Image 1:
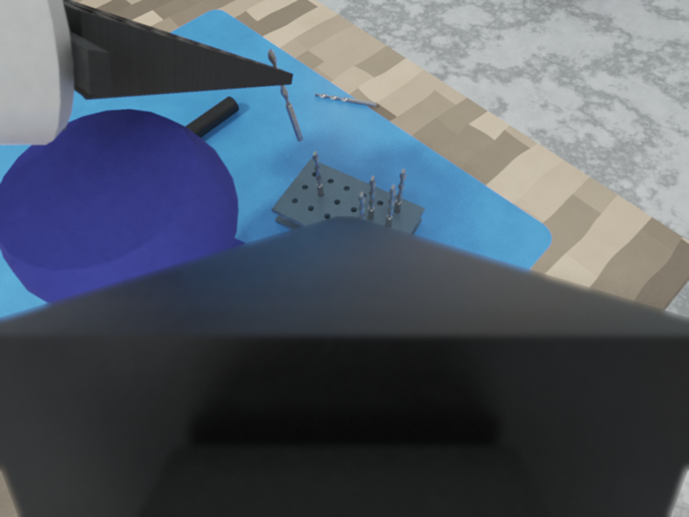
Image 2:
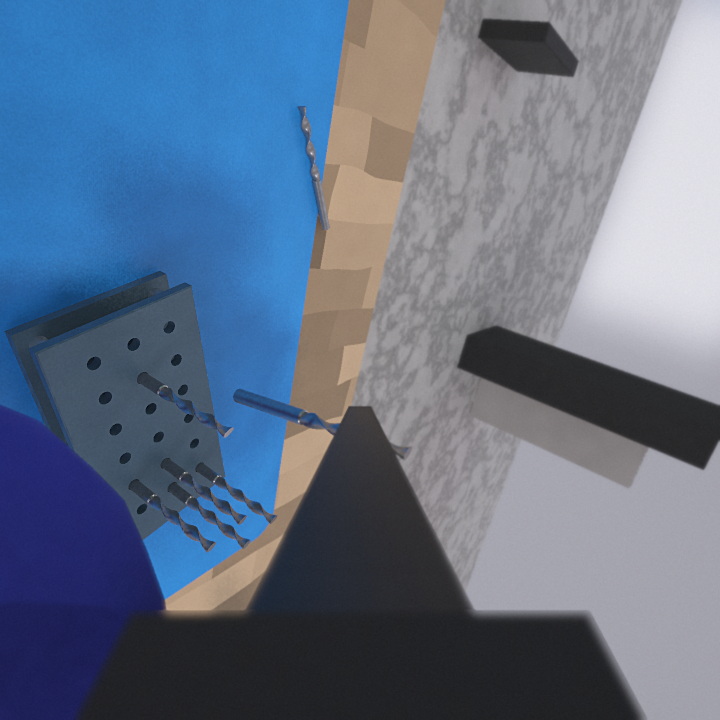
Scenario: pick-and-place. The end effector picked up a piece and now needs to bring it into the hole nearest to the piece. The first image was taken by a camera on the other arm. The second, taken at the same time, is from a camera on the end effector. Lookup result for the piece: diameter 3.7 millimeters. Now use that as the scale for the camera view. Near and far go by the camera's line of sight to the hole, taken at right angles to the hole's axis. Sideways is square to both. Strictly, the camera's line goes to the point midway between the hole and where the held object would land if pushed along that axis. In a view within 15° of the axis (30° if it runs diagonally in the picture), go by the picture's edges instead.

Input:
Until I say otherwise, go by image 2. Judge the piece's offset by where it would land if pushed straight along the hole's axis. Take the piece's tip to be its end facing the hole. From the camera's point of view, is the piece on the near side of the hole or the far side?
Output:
The far side.
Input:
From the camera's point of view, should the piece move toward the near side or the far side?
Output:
Toward the near side.
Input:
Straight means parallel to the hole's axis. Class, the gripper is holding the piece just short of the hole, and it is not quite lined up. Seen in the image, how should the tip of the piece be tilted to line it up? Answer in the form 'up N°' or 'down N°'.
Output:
up 8°
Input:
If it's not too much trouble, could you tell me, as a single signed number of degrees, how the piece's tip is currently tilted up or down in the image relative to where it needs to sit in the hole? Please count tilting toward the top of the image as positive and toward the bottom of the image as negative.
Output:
-8°
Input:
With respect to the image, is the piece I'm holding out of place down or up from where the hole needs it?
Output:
up
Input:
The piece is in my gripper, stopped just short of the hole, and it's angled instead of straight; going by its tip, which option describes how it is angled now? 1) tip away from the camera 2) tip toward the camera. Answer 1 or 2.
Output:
1
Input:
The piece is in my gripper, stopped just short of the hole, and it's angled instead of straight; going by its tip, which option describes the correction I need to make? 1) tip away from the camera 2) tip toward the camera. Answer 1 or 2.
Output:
2
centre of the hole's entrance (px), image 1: (305, 187)
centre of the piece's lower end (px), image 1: (300, 139)
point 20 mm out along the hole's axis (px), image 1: (300, 167)
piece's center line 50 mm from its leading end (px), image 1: (271, 54)
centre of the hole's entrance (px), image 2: (133, 344)
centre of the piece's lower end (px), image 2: (237, 395)
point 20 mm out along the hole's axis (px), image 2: (176, 369)
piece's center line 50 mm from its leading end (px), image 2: (401, 450)
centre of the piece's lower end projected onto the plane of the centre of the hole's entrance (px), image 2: (144, 341)
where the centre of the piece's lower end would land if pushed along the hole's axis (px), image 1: (308, 184)
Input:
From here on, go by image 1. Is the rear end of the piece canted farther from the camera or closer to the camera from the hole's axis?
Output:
farther
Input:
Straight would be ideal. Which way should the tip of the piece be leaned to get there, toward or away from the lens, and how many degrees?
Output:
Away from the lens, 8°
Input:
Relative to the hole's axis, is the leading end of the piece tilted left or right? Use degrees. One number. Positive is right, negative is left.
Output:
7
